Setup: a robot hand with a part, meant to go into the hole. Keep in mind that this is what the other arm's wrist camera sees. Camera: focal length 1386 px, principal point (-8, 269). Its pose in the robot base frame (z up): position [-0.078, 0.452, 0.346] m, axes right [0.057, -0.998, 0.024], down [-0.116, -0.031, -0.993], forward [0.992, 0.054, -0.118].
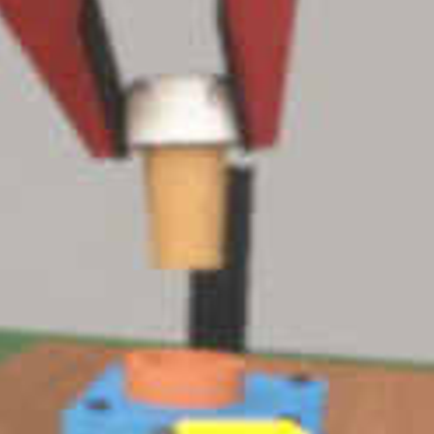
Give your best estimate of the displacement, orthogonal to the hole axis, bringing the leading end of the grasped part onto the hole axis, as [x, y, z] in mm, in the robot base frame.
[1.8, -0.4, 0.0]

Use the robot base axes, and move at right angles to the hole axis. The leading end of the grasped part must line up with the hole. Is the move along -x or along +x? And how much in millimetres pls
Can't tell exactly from this view: probably between 5.0 mm -x and 11.0 mm +x. A closer look or another angle would help.

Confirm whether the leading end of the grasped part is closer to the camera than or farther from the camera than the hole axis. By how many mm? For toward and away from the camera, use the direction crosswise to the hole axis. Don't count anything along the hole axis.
Can't tell exactly from this view: probably between 6.0 mm closer and 11.0 mm farther. I'd look again from closer, or from another side.

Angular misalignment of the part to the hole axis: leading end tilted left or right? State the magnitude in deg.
3.7° right

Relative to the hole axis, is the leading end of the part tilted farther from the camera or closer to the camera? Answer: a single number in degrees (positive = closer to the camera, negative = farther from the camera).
5.0

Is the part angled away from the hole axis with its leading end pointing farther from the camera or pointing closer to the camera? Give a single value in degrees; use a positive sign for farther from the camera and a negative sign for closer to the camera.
-5.0

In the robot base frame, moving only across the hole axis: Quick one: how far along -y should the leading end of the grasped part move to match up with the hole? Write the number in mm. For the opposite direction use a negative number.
0.4

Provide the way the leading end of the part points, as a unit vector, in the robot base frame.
[-0.09, -0.06, -0.99]

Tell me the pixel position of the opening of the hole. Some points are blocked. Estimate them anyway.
(184, 360)

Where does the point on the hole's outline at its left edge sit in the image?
(144, 358)

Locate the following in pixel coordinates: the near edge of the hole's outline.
(184, 368)

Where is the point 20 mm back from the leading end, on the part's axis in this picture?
(184, 169)

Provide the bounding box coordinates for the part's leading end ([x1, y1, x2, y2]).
[153, 266, 221, 269]

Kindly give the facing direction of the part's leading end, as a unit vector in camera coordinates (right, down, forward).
[0.03, 1.00, 0.02]

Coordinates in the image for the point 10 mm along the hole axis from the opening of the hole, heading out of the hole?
(186, 312)

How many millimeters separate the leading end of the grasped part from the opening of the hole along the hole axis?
19.4 mm

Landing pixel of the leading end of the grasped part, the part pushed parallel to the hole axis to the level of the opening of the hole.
(183, 362)

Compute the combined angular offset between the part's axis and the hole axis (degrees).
6.2
